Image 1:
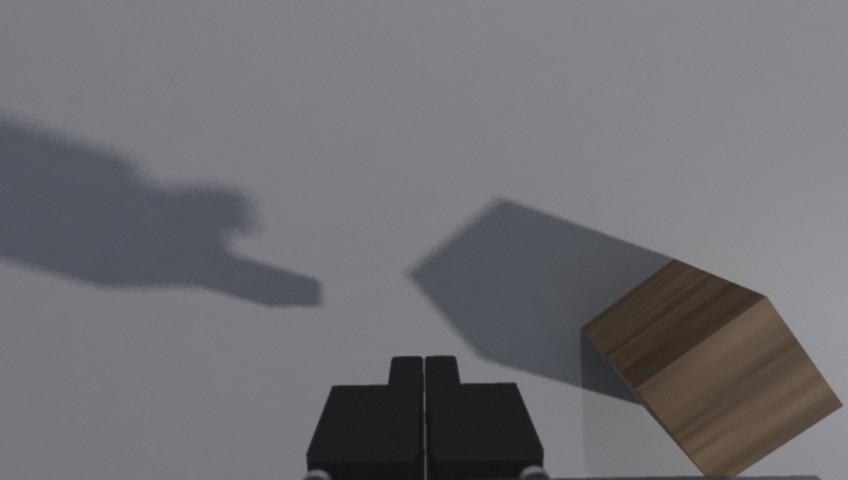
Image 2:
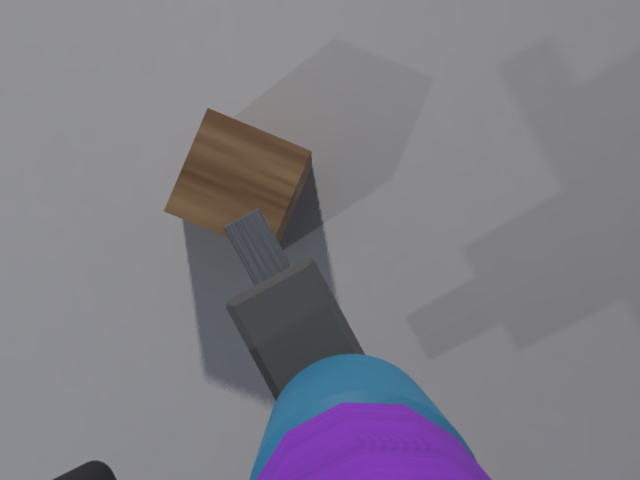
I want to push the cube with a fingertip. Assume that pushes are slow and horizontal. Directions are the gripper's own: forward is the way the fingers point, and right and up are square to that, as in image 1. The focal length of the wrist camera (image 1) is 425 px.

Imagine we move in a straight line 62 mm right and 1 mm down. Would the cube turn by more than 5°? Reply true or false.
false

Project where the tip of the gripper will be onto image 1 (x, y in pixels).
[641, 371]

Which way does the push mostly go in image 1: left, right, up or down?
right

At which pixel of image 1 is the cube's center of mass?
[693, 361]
